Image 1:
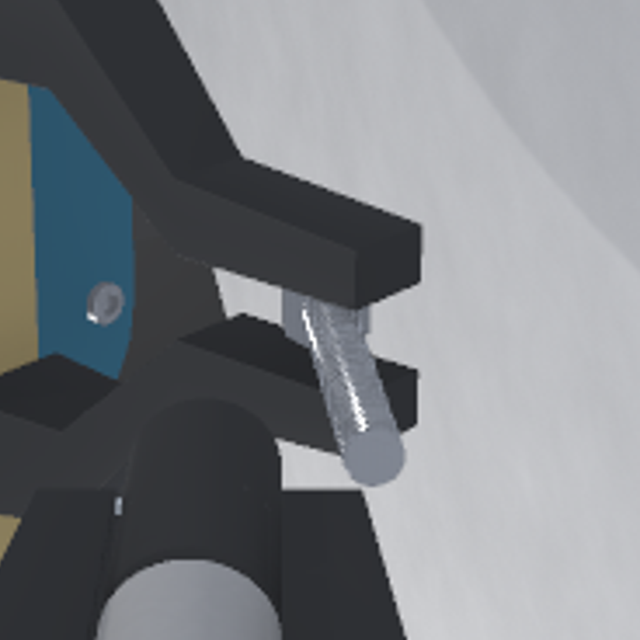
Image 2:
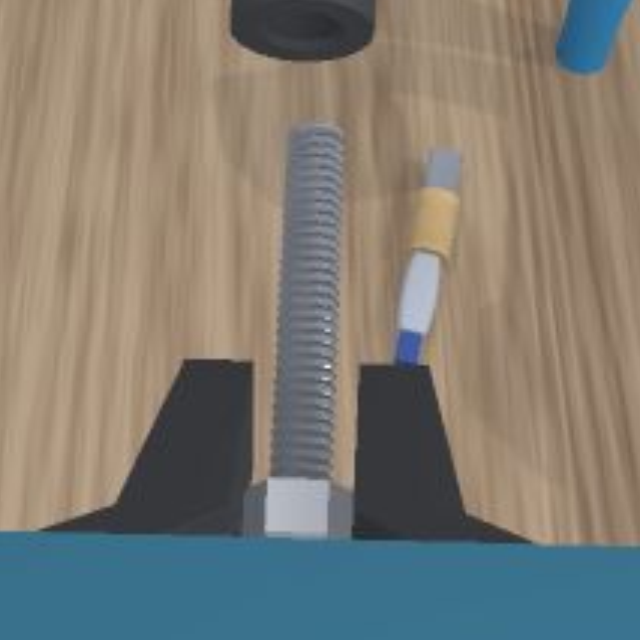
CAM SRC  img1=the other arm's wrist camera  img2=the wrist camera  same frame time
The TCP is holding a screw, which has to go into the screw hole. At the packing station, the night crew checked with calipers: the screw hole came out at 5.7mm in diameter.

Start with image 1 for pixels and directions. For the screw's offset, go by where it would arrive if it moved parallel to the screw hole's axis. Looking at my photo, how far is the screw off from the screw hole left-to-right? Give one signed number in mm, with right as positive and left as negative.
+13 mm

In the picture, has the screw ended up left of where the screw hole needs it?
No

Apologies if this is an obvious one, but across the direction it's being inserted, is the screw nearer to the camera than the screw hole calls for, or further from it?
further

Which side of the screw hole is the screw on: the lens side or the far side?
the far side

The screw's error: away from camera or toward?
Away from the camera.

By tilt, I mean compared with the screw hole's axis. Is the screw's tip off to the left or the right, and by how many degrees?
The right, 5.4°
